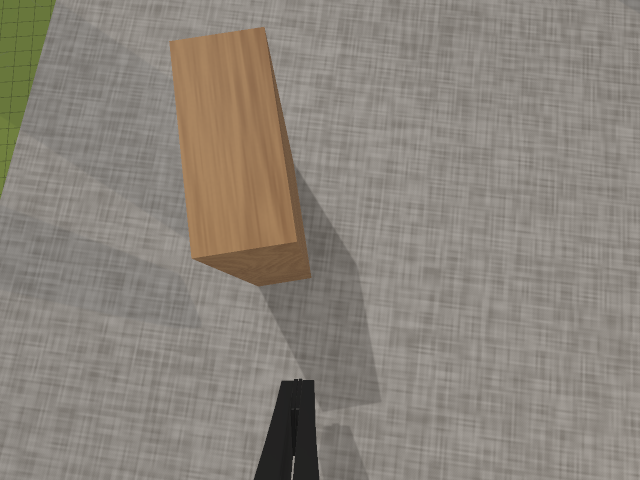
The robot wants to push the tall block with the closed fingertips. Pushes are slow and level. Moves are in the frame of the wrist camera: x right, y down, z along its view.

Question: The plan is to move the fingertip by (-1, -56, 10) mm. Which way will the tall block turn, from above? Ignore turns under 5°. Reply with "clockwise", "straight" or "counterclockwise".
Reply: counterclockwise
